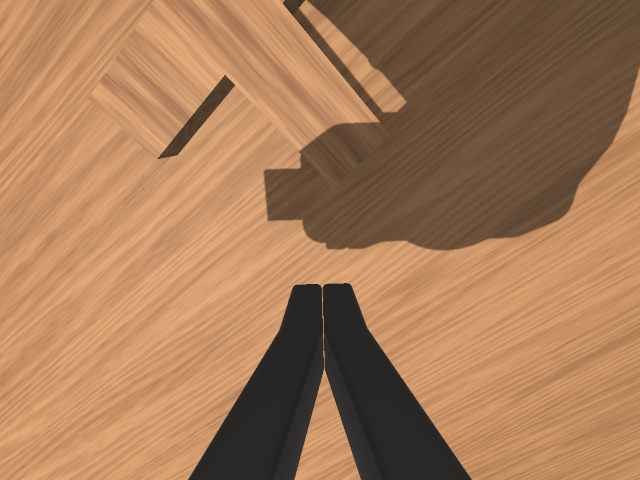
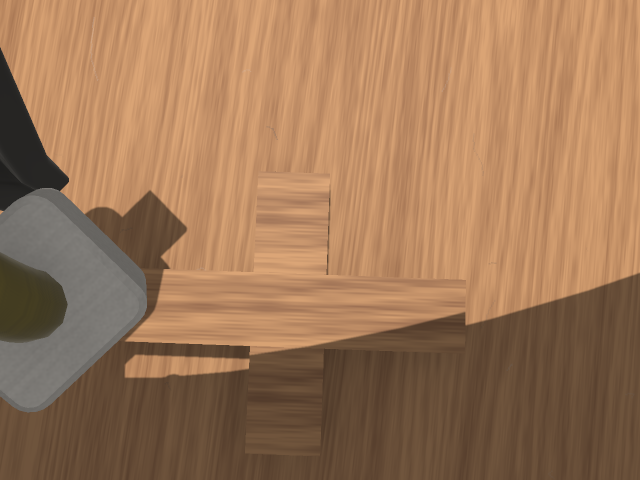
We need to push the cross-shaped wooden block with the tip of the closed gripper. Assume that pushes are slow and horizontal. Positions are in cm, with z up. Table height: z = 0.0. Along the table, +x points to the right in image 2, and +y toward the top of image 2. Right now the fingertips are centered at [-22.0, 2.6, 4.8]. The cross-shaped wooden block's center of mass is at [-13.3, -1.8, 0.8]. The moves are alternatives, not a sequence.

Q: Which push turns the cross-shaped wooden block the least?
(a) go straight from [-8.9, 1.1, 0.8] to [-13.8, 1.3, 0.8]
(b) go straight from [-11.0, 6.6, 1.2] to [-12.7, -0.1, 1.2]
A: (b)

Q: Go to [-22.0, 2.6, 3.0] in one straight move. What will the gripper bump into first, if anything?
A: Nothing

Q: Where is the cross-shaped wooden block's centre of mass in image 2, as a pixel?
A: [289, 310]
